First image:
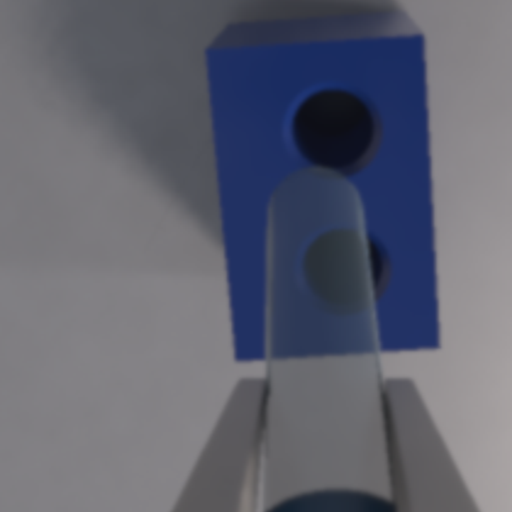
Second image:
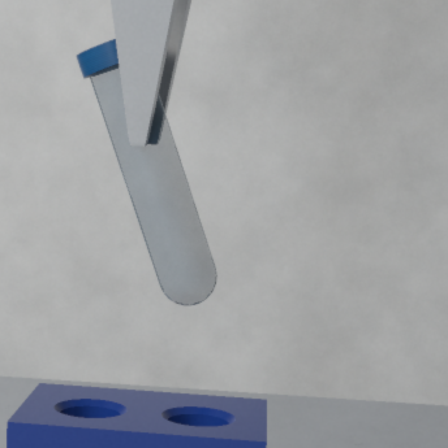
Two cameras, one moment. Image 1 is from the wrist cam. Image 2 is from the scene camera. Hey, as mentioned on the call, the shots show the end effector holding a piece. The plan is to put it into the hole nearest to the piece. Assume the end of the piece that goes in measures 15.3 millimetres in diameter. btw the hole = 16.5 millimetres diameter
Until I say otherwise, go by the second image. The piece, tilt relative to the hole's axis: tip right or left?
right
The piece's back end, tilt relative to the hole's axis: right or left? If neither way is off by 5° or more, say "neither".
left
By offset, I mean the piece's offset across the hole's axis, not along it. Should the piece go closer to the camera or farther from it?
Closer
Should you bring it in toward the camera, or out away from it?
In toward the camera
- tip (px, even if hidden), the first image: [313, 186]
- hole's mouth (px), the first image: [332, 131]
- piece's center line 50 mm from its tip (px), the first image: [326, 434]
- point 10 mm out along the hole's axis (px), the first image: [333, 142]
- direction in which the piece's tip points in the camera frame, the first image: [-0.04, -0.53, 0.85]
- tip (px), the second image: [196, 303]
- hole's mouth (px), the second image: [198, 416]
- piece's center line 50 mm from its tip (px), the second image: [135, 120]
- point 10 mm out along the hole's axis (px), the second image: [200, 379]
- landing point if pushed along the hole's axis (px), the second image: [190, 412]
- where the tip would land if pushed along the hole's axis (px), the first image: [315, 144]
